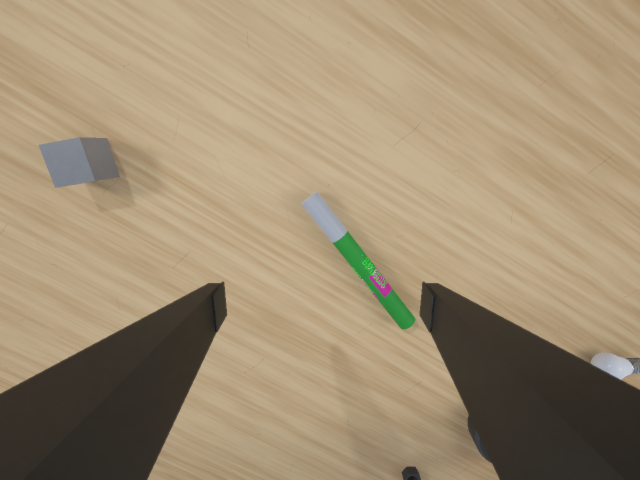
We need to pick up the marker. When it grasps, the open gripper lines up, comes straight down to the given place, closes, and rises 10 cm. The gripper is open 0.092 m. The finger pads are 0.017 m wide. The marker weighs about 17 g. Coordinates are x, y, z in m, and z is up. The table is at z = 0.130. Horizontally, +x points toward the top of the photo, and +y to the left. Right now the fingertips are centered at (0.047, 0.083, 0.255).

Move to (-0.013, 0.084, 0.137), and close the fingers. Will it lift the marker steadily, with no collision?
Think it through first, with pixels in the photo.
Open fingertips: (269, 300) and (374, 301)
Their height above the table: 0.007 m
Way in: a finger hits the marker at (383, 297).
Answer: No

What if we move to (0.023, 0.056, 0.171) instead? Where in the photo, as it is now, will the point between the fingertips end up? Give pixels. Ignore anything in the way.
(359, 277)

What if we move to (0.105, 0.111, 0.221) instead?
(269, 168)

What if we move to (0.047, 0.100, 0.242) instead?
(289, 286)

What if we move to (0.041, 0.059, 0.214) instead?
(363, 276)
